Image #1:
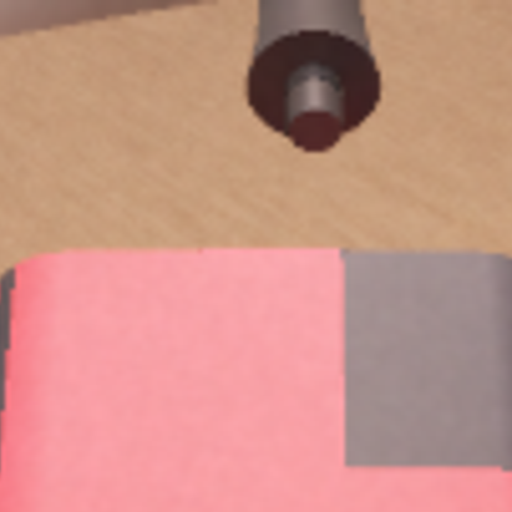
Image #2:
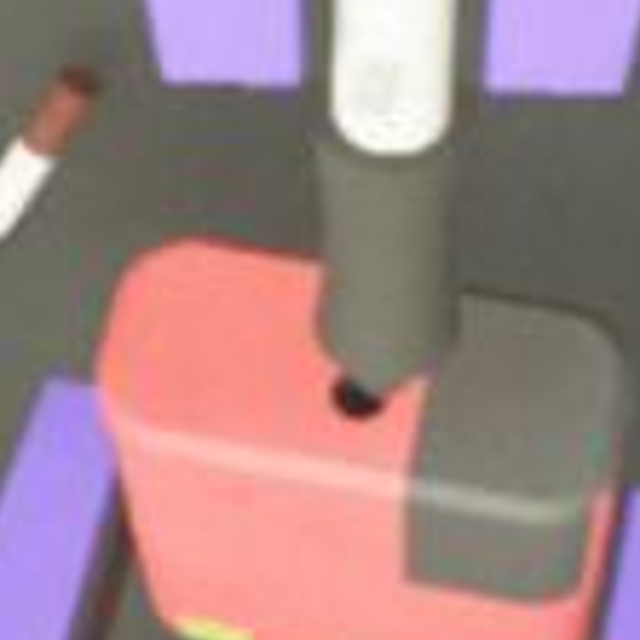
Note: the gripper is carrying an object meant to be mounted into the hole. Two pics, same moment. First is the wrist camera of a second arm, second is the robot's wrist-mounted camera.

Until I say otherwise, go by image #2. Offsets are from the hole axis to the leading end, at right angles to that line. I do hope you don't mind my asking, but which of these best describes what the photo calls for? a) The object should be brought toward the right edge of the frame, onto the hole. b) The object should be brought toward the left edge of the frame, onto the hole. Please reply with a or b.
b
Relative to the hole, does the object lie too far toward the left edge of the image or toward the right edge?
It lies too far toward the right edge.
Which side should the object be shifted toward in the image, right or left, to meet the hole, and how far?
Left, 1.7 mm
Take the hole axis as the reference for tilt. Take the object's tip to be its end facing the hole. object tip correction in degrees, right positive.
2
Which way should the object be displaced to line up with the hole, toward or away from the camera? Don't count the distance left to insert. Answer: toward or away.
away
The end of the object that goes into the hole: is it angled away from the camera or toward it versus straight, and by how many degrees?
Toward the camera, 10°
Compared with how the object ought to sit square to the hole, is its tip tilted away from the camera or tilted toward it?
Toward it
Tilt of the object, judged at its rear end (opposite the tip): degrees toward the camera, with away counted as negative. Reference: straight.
-10°
